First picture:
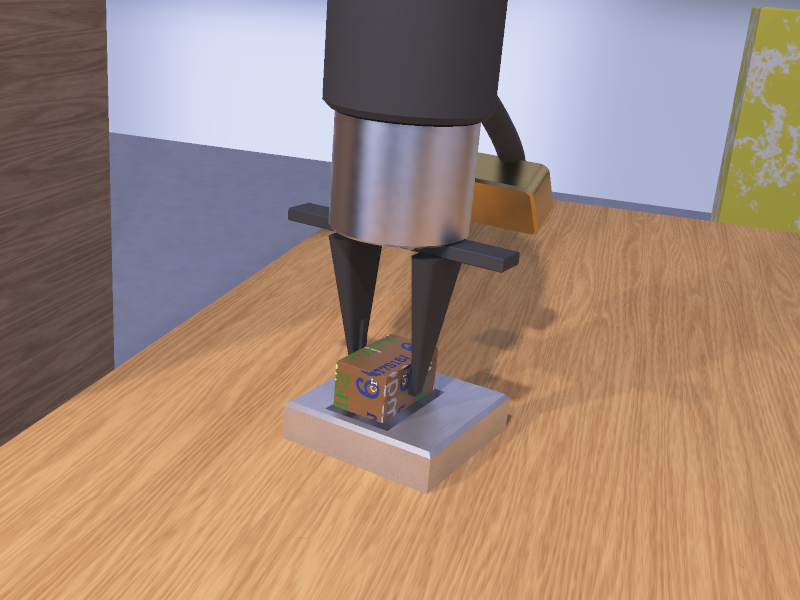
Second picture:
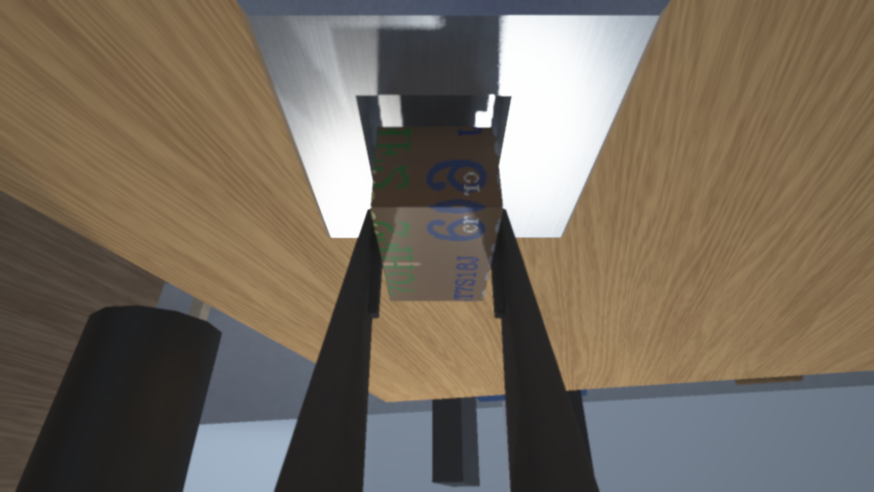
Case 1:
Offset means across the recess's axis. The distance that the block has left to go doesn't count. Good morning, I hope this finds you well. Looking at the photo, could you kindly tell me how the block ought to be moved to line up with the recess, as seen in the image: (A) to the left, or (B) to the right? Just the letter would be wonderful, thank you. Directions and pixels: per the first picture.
B
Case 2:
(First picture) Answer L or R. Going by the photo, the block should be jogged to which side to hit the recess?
R
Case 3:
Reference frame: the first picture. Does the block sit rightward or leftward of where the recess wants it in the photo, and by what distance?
Leftward, 1.0 mm
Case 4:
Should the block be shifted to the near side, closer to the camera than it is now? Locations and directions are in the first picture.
No
